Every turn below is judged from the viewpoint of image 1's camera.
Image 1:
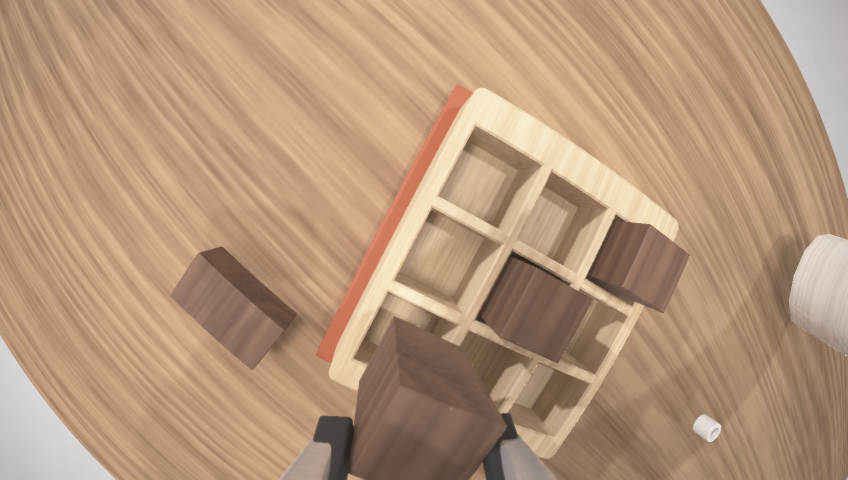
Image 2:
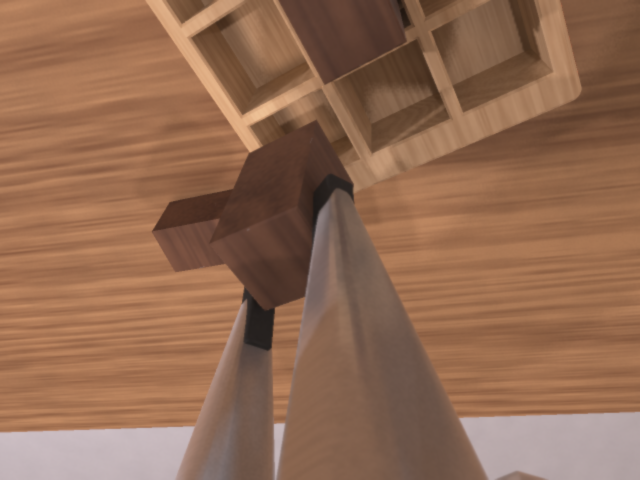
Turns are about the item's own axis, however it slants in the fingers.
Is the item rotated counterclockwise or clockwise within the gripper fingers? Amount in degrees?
Clockwise, 28°
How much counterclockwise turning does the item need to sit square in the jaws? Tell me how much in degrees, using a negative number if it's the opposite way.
28
